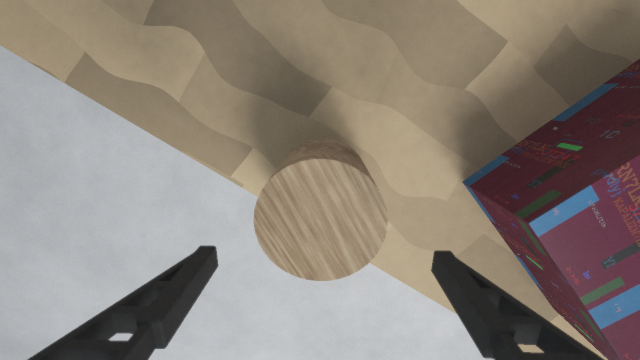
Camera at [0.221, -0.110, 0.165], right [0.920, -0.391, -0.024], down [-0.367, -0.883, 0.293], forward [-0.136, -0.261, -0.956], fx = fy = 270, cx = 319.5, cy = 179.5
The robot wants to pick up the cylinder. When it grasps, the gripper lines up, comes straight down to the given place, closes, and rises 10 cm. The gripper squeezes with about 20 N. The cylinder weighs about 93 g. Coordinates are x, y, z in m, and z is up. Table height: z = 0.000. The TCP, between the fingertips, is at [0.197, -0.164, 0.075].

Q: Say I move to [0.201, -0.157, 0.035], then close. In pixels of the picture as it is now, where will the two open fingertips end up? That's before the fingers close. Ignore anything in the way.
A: [247, 200] and [406, 203]

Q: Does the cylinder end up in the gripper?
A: Yes.
